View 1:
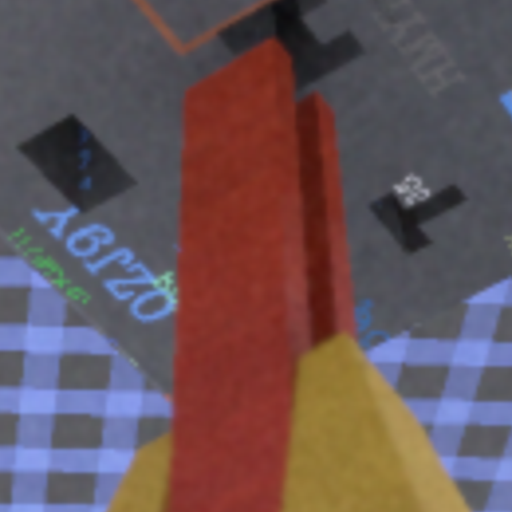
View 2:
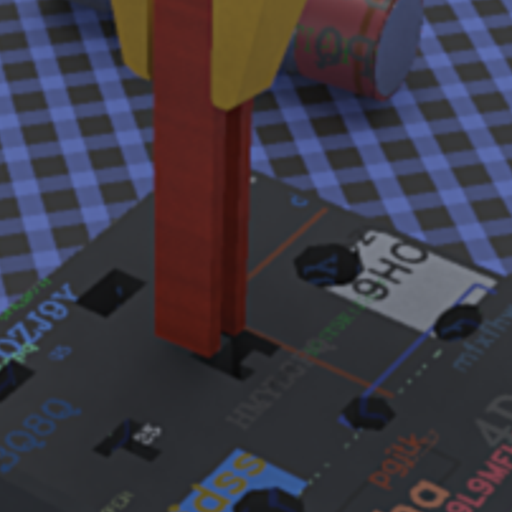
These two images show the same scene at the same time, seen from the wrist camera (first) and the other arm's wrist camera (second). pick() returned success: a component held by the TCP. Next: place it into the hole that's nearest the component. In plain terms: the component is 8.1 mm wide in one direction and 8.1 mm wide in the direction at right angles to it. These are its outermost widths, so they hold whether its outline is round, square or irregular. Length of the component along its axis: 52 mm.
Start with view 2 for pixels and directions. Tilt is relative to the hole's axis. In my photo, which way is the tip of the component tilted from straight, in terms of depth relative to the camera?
Toward the camera
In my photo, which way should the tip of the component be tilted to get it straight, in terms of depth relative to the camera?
Away from the camera
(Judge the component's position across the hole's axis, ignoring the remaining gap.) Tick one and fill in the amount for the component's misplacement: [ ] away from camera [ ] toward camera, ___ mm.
Away from camera, 1.2 mm
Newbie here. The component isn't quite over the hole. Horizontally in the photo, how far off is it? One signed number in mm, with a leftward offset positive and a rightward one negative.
+4.3 mm
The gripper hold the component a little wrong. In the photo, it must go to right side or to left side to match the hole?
Right side
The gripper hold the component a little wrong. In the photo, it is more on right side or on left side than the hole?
Left side
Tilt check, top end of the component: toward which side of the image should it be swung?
Left
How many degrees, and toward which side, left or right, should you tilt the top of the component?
2 degrees, left
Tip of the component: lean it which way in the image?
Right
